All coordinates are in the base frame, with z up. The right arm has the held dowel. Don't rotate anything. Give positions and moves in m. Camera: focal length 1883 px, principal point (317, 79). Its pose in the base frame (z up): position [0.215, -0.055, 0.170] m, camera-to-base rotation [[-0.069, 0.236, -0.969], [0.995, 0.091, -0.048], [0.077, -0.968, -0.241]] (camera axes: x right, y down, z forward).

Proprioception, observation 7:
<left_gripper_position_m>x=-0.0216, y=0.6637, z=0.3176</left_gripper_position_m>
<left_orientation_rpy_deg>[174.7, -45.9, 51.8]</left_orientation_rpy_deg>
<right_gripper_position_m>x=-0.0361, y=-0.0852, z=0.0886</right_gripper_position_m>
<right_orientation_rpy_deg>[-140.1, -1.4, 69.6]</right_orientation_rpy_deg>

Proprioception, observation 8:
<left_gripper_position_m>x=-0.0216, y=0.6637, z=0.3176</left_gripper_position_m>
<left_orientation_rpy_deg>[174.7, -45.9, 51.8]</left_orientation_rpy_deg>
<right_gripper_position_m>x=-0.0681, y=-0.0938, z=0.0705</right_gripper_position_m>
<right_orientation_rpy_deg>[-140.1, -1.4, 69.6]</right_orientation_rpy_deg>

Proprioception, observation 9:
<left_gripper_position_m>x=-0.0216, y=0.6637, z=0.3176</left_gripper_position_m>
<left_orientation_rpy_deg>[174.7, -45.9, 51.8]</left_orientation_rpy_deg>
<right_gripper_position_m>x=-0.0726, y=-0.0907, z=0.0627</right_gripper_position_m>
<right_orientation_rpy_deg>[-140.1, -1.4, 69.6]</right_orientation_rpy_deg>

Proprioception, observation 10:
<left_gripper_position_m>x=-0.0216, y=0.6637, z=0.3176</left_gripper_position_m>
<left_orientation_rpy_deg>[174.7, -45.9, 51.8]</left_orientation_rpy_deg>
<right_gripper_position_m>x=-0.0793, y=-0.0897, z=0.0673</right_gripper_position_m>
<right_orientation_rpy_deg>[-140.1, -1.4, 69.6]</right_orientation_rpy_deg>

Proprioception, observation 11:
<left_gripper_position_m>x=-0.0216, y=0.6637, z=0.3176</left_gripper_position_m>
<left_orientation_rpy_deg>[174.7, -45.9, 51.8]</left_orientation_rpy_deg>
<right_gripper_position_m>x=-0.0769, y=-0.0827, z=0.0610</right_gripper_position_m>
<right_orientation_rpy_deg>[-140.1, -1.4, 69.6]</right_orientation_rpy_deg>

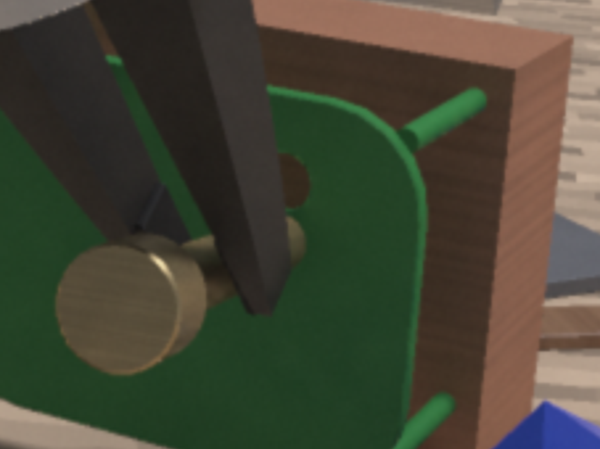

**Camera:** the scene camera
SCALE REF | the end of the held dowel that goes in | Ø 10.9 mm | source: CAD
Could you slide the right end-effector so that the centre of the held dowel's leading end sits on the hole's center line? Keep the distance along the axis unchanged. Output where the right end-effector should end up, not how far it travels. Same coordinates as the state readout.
x=-0.0776, y=-0.0845, z=0.0712
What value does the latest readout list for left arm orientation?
[174.7, -45.9, 51.8]
